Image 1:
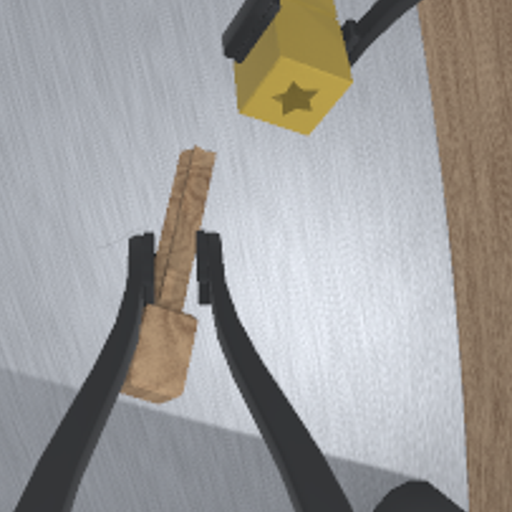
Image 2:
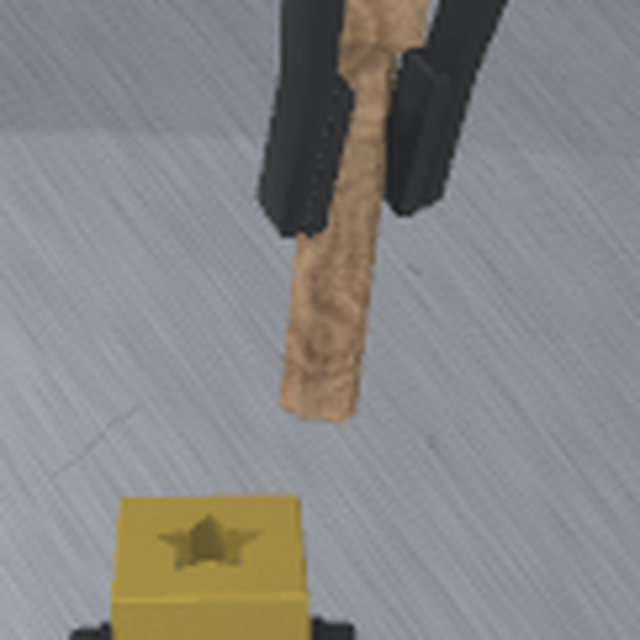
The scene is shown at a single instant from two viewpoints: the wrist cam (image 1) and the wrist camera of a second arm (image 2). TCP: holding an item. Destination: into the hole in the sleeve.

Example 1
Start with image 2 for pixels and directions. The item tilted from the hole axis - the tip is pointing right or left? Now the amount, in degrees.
7° left
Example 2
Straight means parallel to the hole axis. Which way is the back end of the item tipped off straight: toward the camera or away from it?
The back end is tipped away from the camera.
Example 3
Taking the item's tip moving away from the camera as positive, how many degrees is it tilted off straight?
-16°
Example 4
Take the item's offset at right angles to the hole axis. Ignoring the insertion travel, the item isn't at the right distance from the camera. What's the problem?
It's too far from the camera.
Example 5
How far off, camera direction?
24 mm too far from the camera.
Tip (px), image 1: x=200, y=153
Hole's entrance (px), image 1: x=295, y=99
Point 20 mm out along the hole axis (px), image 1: x=306, y=169
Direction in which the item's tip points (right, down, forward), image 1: [0.21, -0.89, 0.40]
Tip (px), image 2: x=318, y=417
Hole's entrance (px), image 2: x=209, y=543
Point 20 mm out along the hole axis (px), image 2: x=203, y=356
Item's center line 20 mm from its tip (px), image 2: x=339, y=233
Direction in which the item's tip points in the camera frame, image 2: [-0.10, 0.94, 0.33]
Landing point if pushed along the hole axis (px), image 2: x=318, y=426
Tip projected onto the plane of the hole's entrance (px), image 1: x=199, y=149
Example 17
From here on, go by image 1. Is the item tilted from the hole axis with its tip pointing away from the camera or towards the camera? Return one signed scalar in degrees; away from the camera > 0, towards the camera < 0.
-10
